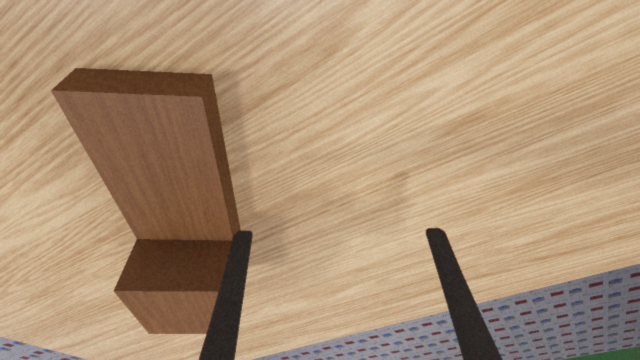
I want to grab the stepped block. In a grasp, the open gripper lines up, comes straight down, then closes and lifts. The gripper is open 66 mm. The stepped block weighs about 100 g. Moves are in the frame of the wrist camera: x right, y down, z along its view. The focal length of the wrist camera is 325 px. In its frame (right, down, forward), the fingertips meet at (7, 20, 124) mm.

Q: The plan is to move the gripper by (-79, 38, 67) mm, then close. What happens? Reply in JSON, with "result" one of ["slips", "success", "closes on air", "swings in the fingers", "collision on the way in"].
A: {"result": "success"}

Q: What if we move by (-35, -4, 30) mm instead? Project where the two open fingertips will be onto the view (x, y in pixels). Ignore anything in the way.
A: (192, 215) and (332, 213)
